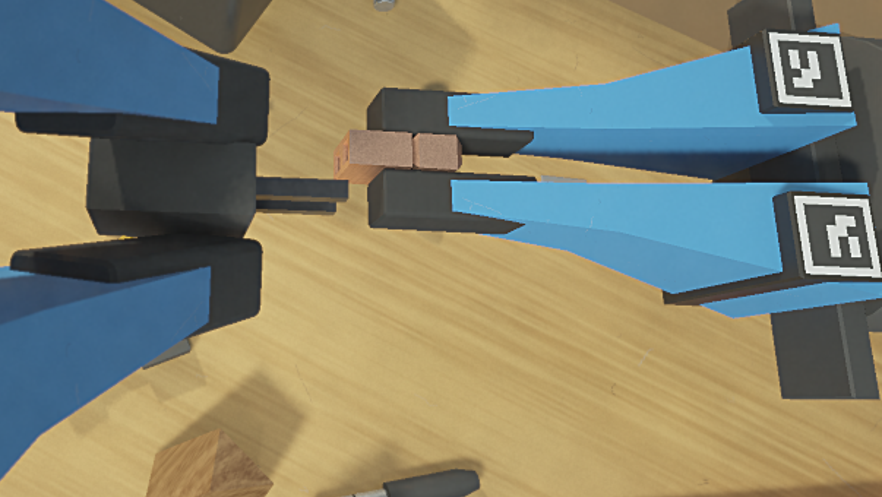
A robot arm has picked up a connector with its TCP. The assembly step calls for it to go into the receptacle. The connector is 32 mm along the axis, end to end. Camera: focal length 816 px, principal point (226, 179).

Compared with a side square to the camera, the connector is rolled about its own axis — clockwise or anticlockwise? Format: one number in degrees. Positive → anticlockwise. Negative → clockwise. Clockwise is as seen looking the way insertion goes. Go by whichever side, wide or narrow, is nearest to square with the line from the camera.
+13.6

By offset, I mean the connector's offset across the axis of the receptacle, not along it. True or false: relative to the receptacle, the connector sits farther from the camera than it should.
False

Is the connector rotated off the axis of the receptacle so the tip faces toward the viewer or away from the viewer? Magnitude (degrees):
Toward, 0.7 degrees

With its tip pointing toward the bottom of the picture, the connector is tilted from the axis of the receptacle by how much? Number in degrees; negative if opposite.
-0.8

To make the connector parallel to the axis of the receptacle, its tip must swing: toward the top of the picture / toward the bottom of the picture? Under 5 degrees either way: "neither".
neither

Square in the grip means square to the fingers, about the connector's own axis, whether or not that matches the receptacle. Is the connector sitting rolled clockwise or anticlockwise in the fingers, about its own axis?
Anticlockwise

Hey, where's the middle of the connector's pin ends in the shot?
(340, 198)

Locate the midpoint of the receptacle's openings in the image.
(341, 157)

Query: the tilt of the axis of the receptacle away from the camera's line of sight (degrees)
77.8 degrees

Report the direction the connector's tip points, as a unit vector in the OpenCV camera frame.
[1.00, 0.04, 0.06]

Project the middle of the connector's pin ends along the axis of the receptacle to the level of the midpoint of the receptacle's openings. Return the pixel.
(443, 203)

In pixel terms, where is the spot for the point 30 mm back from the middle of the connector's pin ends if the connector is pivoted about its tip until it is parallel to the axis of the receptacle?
(111, 186)
